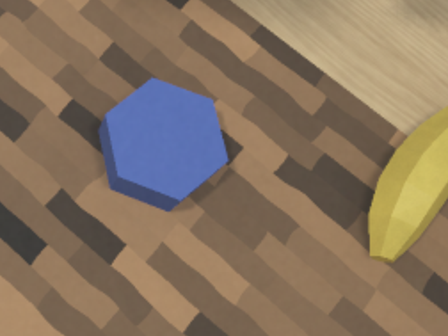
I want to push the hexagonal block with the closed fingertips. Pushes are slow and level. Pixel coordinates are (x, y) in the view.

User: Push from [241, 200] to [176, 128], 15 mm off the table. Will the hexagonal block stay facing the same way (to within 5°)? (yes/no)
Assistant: no
